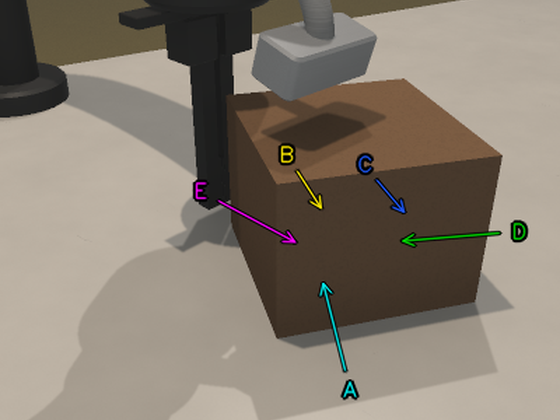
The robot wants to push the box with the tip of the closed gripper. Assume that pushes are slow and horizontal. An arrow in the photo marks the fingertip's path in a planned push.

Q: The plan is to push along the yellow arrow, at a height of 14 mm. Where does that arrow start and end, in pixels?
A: From (297, 171) to (321, 207)

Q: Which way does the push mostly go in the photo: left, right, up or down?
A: down

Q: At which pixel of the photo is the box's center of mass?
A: (346, 195)

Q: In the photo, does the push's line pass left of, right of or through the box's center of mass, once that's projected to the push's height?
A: Through it

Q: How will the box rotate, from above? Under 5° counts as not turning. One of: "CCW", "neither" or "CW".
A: neither
